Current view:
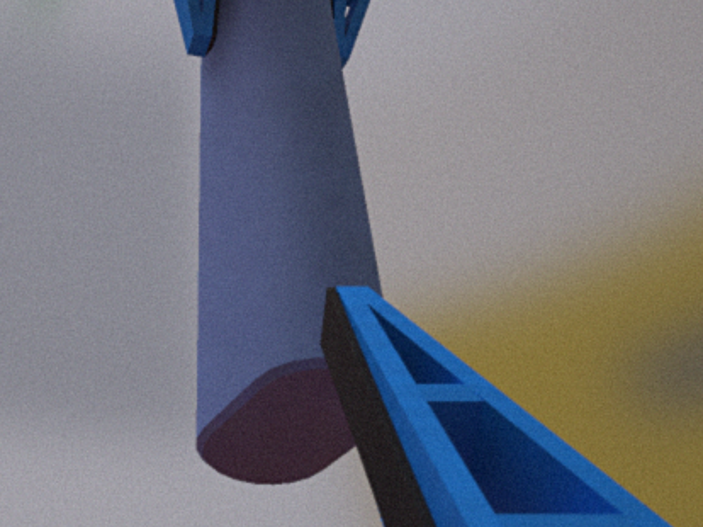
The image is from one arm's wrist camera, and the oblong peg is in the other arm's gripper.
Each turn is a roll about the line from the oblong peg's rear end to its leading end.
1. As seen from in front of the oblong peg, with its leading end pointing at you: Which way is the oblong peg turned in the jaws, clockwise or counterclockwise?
Clockwise
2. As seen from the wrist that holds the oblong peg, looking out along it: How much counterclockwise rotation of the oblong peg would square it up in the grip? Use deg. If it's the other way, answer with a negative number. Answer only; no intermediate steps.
-17
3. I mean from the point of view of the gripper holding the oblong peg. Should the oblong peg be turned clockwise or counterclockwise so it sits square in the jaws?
Clockwise
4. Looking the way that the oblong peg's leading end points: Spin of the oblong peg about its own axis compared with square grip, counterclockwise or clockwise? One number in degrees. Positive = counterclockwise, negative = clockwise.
17
